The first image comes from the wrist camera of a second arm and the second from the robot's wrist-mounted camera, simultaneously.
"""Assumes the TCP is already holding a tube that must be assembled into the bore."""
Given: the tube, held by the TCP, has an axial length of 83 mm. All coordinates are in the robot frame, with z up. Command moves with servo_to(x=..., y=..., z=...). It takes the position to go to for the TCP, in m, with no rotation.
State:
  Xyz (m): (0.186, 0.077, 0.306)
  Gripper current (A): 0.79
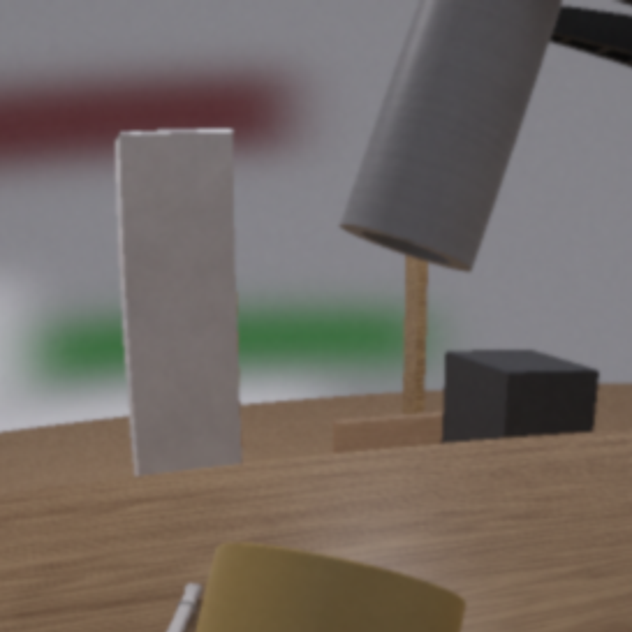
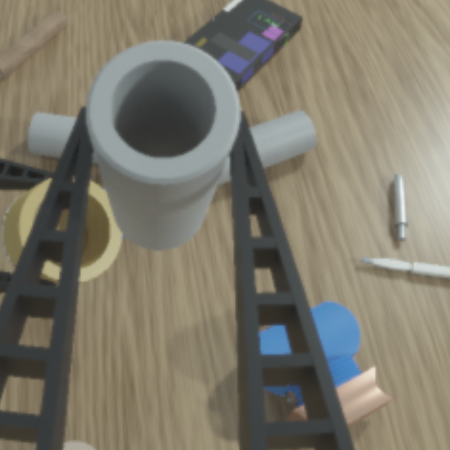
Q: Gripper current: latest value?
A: 0.79 A
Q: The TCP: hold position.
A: servo_to(x=0.186, y=0.077, z=0.306)
